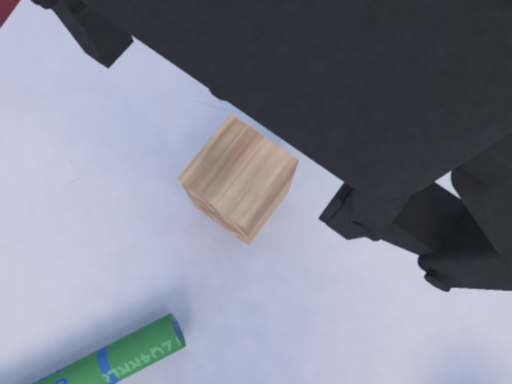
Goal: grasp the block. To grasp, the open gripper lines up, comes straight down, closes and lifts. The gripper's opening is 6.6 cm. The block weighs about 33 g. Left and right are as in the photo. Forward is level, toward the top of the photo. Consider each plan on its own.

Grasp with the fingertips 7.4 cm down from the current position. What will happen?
It's held firmly, and lifts cleanly.

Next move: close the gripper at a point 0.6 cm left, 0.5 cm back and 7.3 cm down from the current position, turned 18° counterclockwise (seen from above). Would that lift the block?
Yes.

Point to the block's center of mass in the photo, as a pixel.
(240, 186)

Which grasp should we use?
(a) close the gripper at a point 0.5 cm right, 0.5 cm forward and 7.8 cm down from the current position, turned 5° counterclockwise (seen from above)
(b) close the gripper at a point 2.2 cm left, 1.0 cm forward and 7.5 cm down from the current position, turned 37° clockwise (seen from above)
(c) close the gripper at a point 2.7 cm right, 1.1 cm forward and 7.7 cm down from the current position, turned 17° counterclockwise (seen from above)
(a)

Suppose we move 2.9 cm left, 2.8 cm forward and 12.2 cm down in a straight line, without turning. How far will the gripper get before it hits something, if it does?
About 6.0 cm
